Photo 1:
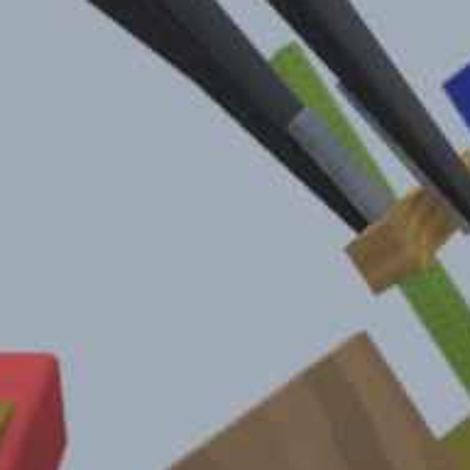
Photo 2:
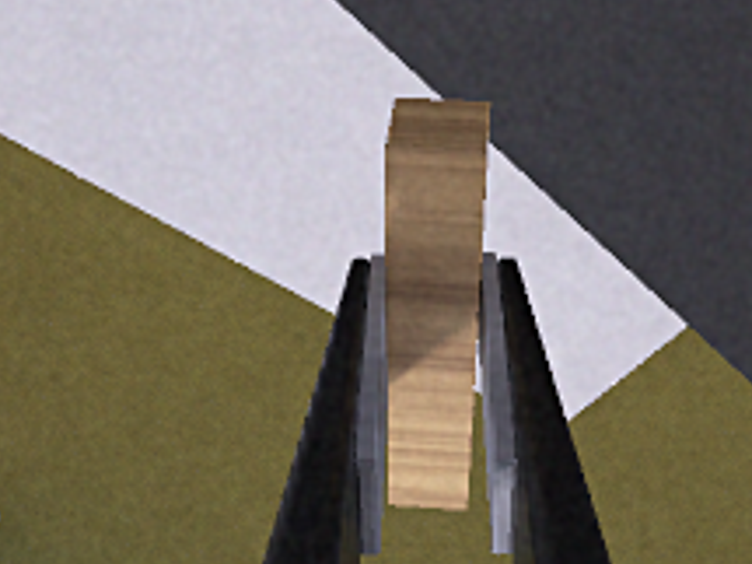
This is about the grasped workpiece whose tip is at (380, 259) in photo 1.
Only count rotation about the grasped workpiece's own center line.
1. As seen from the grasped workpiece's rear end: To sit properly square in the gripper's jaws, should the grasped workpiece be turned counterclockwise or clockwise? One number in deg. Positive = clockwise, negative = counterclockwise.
4.6
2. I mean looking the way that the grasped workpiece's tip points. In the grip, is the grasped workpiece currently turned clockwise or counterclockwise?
counterclockwise
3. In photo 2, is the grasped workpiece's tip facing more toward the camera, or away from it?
toward
